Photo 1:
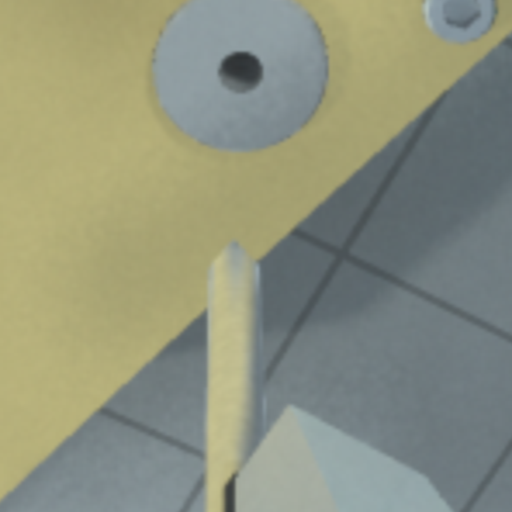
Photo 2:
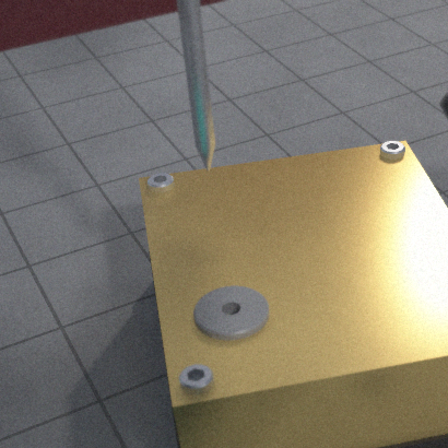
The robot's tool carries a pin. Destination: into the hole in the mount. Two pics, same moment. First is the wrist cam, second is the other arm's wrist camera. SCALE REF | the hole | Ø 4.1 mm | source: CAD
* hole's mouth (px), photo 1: [240, 72]
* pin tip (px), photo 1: [234, 243]
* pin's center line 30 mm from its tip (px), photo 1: [236, 442]
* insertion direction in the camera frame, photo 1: [-0.07, -0.53, 0.84]
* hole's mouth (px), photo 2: [231, 308]
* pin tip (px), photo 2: [208, 170]
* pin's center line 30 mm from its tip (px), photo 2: [190, 15]
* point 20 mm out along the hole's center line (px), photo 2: [221, 232]
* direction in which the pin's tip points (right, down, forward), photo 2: [0.00, 0.75, 0.67]
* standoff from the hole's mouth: 33.2 mm
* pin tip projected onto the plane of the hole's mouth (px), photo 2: [225, 302]
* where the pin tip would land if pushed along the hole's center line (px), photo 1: [229, 95]
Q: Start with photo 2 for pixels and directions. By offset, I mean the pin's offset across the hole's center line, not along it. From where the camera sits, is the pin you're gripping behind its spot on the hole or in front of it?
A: Behind
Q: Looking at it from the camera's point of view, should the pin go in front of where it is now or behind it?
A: front
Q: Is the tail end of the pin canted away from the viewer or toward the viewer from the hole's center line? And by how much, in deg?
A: 0 degrees
